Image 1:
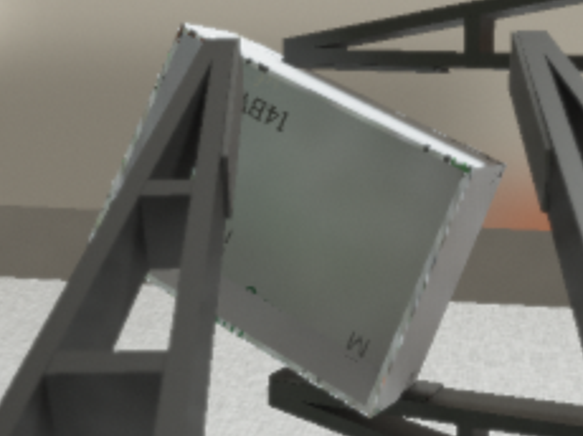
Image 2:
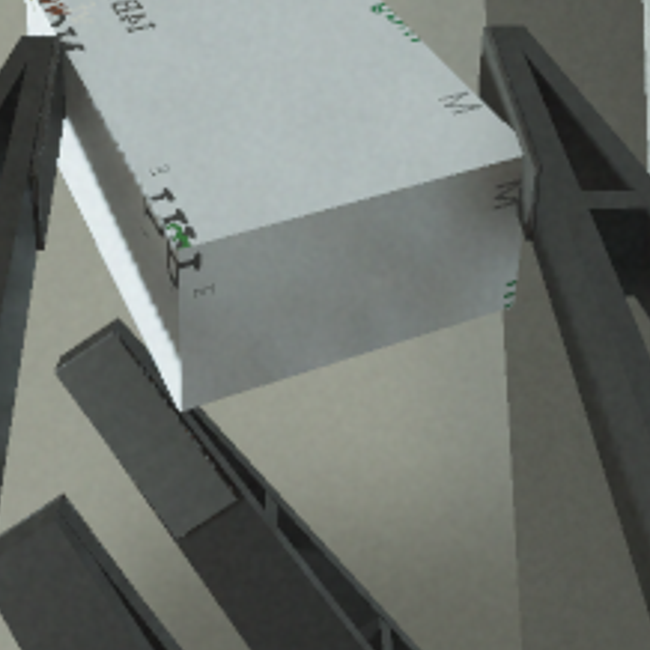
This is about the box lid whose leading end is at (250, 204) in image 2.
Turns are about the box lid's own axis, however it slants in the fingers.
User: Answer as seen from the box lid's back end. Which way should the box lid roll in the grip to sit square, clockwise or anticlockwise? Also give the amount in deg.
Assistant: 22° clockwise
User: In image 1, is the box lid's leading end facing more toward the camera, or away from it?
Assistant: Toward
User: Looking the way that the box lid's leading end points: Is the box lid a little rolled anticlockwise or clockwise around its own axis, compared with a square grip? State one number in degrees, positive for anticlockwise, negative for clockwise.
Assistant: +22
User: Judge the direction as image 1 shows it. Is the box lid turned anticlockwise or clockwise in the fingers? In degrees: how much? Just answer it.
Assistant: 22° clockwise
